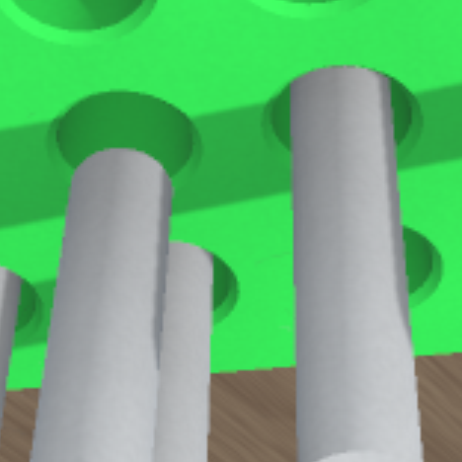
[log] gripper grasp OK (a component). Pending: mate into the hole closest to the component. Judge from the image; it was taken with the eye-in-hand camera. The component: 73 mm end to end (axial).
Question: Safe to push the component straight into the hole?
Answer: Yes. It's lined up and straight, so push it straight in.
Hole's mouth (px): (124,147)
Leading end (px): (122,181)
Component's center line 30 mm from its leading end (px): (93,441)
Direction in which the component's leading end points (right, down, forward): [0.07, -0.61, 0.79]
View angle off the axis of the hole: 45°
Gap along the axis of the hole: 5.2 mm
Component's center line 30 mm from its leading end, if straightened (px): (98,447)
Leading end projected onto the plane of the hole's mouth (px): (126,142)
